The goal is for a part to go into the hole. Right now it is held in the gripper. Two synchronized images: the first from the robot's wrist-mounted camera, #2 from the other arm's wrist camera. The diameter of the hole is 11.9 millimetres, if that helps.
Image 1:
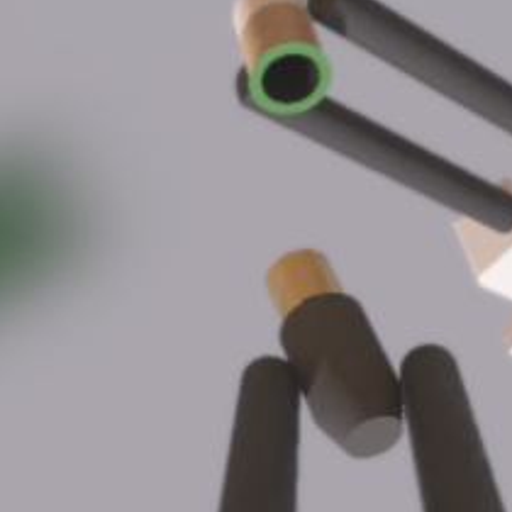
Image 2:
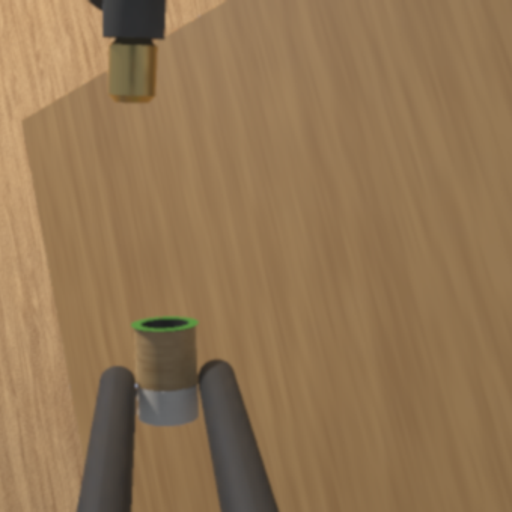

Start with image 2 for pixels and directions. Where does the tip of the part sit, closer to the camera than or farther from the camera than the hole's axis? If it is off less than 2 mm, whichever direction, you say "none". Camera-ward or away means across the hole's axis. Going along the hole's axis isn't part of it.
Farther
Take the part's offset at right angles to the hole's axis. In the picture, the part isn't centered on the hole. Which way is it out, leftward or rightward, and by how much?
Leftward, 6 mm
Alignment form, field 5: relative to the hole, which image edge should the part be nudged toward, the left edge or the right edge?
Right edge
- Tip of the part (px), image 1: [294, 268]
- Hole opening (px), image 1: [290, 79]
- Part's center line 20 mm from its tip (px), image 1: [333, 352]
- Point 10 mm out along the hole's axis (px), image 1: [300, 109]
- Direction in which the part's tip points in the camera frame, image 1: [-0.33, -0.71, 0.62]
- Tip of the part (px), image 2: [131, 102]
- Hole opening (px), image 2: [164, 323]
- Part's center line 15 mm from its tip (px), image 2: [133, 33]
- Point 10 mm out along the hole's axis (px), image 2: [162, 283]
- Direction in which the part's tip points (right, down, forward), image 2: [-0.04, 0.93, 0.35]
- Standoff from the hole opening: 52 mm
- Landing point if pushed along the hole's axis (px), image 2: [142, 318]
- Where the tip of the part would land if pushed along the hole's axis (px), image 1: [245, 83]
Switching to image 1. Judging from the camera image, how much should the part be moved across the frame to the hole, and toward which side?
9 mm toward the right
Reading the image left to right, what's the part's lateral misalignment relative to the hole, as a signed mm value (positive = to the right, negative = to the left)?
-9 mm
